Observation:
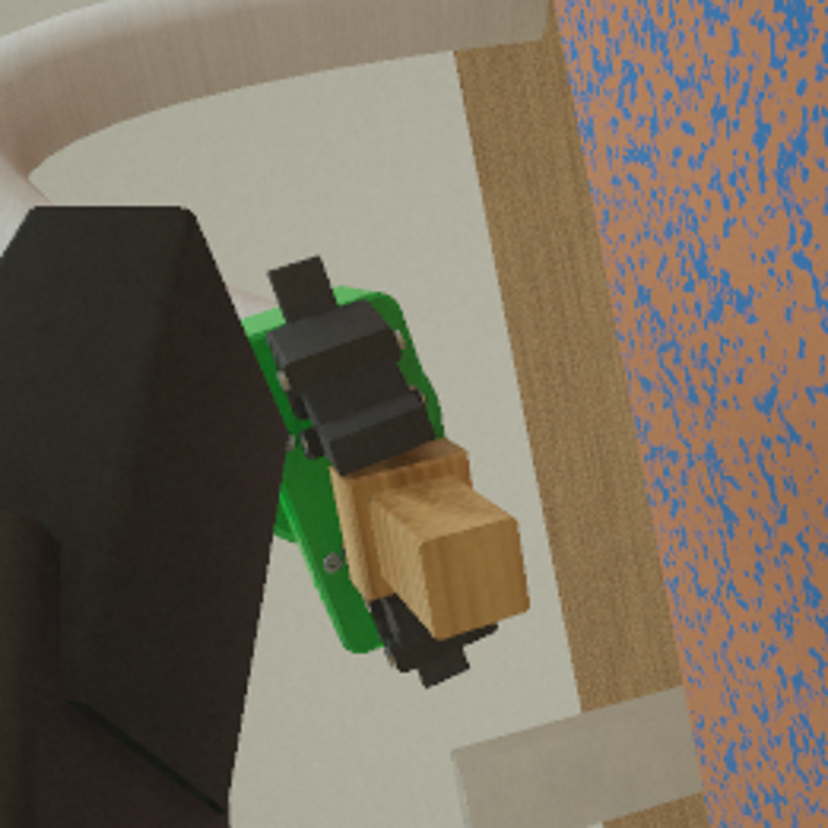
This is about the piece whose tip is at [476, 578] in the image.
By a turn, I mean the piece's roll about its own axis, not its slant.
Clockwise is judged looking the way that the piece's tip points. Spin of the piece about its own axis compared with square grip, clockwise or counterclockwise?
Counterclockwise
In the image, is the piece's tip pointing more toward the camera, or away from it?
Toward
